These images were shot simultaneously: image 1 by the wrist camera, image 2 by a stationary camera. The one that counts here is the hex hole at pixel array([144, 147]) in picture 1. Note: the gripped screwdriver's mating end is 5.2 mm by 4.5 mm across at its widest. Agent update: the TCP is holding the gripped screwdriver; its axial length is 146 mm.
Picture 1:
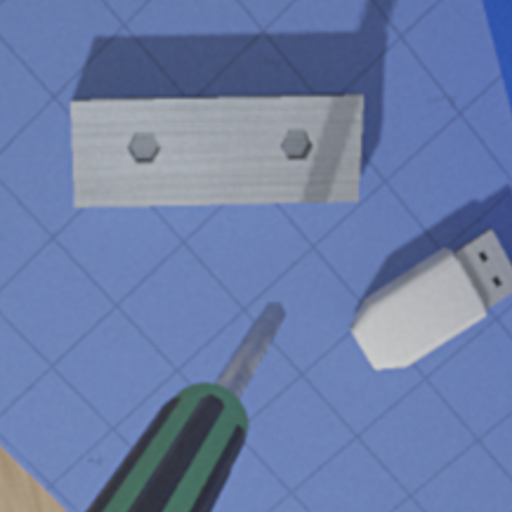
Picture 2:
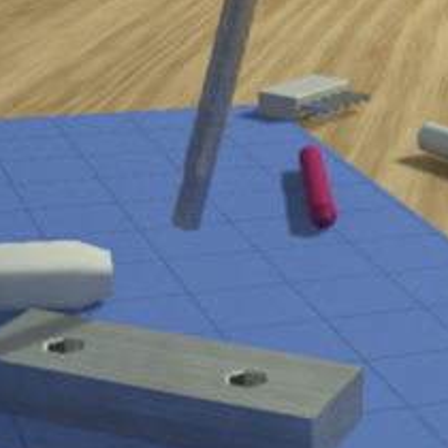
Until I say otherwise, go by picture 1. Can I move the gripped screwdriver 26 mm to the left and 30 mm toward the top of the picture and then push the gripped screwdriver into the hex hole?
Not yet. Tilt the gripped screwdriver's tail end 15° to the right and 2° toward the top of the picture, pivoting on its tip. Then make that move, and guide it straight in.
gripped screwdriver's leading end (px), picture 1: [274, 312]
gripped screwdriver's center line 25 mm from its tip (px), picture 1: [253, 346]
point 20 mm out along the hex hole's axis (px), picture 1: [146, 158]
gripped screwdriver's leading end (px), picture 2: [184, 225]
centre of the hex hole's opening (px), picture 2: [246, 378]
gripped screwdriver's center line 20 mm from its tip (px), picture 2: [212, 113]
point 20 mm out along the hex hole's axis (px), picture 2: [245, 248]
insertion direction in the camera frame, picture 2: [-0.04, 0.91, 0.40]
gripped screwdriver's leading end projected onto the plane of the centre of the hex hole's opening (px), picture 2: [185, 286]
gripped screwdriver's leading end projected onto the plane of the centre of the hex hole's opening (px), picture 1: [268, 301]
